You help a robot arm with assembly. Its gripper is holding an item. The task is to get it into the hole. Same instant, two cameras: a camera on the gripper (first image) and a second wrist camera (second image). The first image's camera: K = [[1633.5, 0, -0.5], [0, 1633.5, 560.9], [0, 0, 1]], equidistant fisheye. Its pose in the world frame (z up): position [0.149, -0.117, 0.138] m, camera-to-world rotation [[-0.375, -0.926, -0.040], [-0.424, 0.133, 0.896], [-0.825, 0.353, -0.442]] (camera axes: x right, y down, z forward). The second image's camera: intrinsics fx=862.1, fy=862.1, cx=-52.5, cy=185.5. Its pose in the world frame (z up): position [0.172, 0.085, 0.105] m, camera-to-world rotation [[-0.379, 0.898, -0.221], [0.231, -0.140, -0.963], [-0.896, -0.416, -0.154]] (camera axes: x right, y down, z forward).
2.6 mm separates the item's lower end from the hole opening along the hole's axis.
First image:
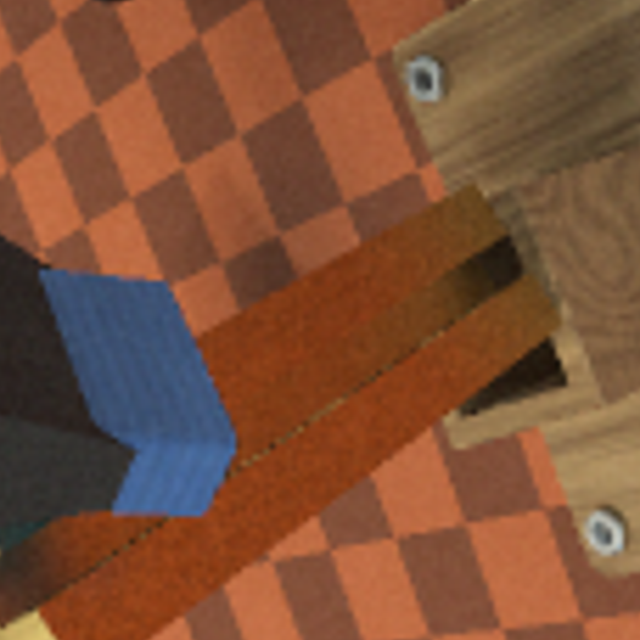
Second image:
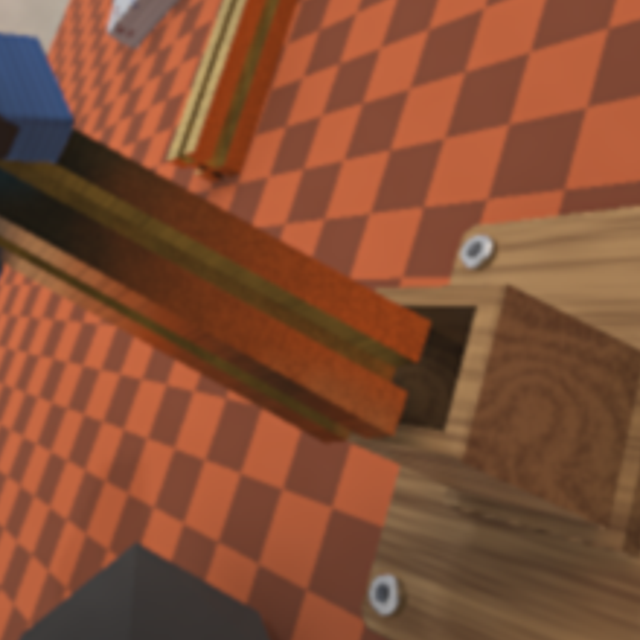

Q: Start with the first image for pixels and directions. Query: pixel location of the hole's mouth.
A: (482, 325)
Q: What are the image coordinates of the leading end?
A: (461, 288)
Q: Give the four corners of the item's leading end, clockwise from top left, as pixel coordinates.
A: (363, 255), (474, 180), (564, 323), (448, 389)
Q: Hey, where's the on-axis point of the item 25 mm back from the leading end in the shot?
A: (316, 383)
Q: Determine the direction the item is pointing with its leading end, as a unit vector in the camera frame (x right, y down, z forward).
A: [0.67, -0.43, 0.61]
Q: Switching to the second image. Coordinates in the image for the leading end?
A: (375, 385)
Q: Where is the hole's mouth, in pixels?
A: (411, 363)
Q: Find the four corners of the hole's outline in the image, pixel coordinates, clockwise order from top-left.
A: (383, 306), (477, 305), (444, 432), (351, 416)
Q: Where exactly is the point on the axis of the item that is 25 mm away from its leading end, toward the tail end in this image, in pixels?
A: (196, 286)
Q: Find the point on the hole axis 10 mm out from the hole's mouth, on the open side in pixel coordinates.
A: (344, 332)
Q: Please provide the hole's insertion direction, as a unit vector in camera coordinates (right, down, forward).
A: [0.90, 0.42, 0.15]
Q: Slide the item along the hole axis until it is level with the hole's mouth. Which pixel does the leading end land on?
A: (392, 393)
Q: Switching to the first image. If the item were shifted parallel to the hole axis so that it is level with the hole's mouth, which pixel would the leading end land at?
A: (479, 281)
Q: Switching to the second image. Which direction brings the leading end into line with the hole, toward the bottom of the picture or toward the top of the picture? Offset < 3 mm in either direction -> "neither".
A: Up
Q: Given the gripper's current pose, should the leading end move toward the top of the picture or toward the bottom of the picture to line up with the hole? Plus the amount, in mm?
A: 4.3 mm up
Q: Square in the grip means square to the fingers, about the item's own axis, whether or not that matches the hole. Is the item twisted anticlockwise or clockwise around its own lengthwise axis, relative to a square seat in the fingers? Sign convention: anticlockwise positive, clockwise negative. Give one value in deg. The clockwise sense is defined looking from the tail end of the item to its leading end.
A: -27
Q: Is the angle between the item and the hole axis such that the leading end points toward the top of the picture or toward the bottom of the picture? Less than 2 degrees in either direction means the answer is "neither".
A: Down
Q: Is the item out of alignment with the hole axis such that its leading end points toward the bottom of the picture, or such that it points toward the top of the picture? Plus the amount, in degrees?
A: 4 degrees down
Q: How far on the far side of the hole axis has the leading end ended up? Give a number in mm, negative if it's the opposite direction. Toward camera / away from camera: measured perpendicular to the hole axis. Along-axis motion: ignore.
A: +0.8
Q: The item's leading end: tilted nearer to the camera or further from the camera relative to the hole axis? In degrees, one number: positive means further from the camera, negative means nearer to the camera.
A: -13
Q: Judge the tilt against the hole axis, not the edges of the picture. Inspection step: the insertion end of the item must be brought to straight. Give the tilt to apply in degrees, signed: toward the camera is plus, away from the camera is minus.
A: -13°
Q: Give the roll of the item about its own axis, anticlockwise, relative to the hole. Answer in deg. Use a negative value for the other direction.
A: +7
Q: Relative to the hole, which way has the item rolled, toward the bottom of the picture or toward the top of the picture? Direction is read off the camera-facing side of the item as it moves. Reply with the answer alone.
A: Up
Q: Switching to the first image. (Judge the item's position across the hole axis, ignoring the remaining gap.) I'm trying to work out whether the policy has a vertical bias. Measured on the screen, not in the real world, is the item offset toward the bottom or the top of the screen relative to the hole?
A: Top
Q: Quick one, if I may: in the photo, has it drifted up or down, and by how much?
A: Up, 4.0 mm
